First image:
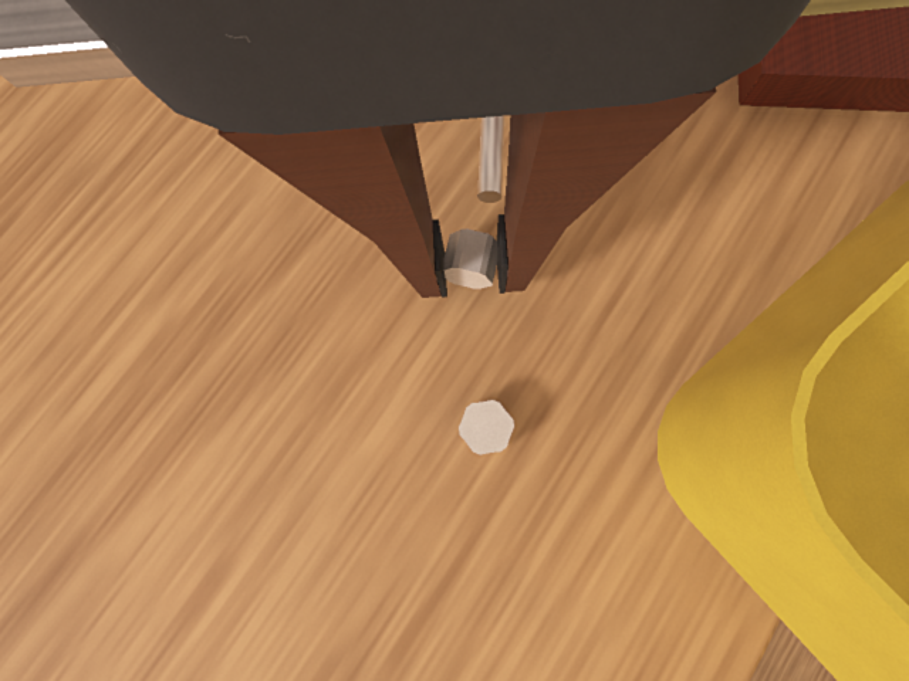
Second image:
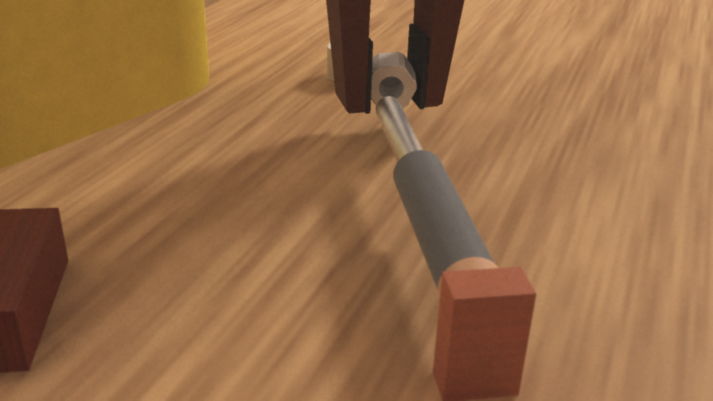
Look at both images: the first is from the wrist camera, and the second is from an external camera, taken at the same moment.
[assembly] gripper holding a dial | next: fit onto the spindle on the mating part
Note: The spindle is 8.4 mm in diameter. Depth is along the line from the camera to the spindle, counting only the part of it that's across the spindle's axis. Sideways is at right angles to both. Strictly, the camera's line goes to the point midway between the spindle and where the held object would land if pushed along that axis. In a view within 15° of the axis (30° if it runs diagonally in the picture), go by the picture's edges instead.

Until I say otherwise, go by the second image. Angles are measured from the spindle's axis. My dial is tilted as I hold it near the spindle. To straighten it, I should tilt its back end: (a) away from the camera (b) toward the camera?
b

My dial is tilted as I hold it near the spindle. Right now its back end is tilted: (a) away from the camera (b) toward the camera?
a

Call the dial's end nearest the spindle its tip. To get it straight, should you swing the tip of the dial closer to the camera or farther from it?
farther

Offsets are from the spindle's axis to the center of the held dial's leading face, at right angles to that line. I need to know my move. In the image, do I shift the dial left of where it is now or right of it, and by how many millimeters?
Left of it, 4 mm

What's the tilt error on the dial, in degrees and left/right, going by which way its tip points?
8.5° left

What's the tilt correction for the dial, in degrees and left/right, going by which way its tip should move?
8.5° right
